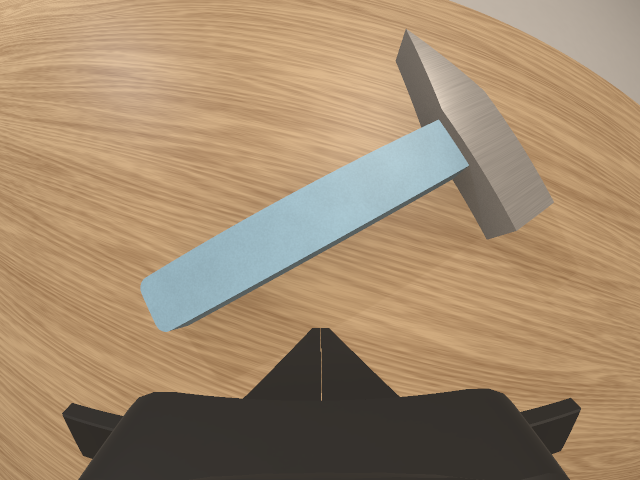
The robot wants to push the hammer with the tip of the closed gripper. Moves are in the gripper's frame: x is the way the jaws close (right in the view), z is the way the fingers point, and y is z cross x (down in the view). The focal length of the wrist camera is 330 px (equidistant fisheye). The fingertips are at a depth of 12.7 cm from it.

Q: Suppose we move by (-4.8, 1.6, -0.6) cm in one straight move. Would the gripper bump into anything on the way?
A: No.

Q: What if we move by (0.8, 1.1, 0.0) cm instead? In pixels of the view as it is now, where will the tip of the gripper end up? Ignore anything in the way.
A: (340, 354)
